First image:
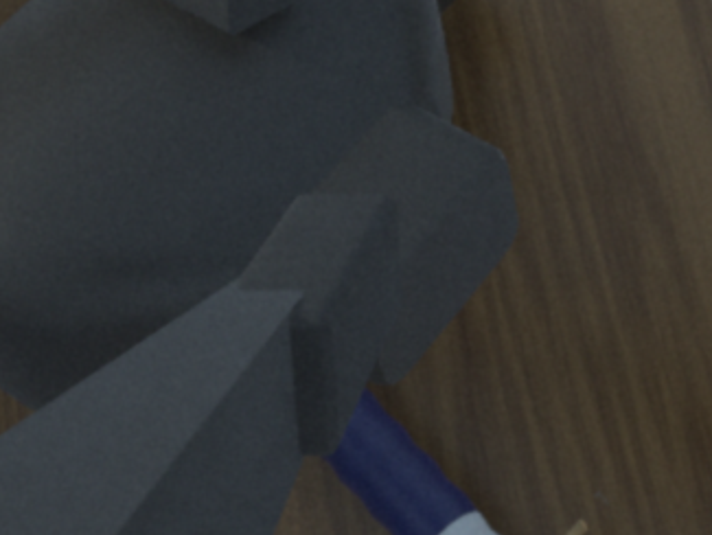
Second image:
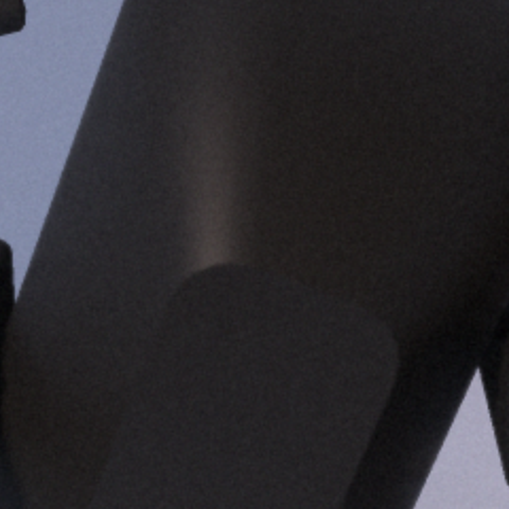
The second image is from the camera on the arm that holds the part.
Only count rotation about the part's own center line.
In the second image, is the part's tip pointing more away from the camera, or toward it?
Away

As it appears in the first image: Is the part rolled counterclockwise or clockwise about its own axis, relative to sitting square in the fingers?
Counterclockwise

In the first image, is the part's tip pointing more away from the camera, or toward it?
Toward

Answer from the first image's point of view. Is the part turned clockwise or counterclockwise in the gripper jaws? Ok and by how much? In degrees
Counterclockwise, 21.2°
